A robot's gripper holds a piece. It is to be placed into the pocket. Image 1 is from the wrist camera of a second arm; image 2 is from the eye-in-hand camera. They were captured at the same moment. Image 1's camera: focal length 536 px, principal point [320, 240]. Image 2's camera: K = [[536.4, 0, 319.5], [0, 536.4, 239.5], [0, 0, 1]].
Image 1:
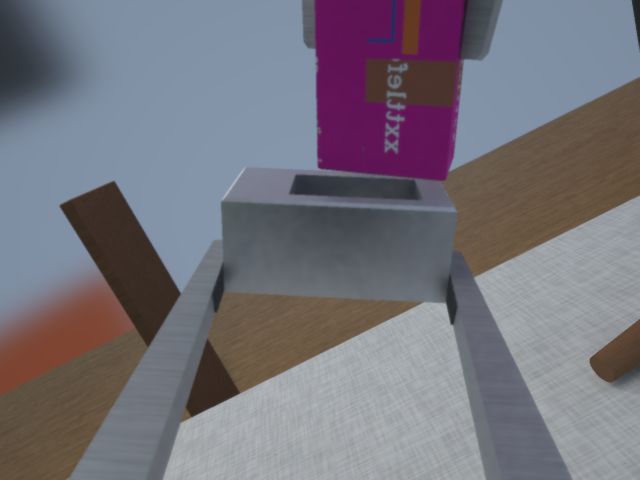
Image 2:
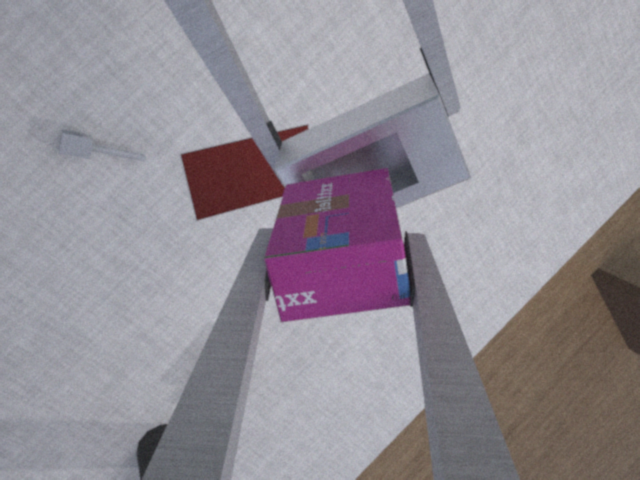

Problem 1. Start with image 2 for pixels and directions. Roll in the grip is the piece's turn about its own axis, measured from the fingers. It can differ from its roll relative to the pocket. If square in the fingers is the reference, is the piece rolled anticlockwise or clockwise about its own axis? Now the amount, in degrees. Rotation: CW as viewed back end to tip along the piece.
Anticlockwise, 12°
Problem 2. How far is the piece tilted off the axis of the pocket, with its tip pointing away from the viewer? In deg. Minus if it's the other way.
5
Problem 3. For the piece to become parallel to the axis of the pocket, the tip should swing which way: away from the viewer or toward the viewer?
Toward
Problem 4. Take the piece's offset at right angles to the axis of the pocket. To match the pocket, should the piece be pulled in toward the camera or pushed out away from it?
Pulled in
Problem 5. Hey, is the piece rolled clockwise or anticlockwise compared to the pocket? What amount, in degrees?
Clockwise, 16°
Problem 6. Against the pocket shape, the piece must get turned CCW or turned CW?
CCW
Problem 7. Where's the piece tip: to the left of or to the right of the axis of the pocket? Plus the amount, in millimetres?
Left, 7.1 mm
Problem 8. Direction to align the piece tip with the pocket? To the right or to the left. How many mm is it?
Right, 7.1 mm
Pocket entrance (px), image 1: [355, 186]
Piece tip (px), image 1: [387, 164]
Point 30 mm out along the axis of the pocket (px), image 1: [361, 83]
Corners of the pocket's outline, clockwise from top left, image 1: [295, 174], [414, 179], [423, 200], [288, 194]
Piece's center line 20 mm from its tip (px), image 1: [390, 96]
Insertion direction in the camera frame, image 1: [-0.03, 0.93, 0.38]
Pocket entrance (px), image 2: [360, 178]
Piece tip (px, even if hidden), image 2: [341, 202]
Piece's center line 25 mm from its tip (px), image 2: [340, 230]
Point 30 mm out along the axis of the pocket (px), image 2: [362, 217]
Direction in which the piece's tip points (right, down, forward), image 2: [0.05, -0.44, 0.90]
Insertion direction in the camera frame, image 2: [0.05, -0.52, 0.85]
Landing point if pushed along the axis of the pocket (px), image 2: [341, 194]
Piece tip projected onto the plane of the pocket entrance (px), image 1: [385, 185]
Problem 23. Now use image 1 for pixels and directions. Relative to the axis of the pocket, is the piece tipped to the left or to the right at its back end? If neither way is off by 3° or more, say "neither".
neither
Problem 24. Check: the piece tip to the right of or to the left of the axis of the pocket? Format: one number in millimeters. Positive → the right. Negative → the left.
9.0
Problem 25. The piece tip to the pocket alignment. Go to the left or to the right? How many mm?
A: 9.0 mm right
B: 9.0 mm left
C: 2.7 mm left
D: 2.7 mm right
B
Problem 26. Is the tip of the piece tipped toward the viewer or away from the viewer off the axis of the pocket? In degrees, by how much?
Away, 5°
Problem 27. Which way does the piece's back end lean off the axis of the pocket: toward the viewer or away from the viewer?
Toward
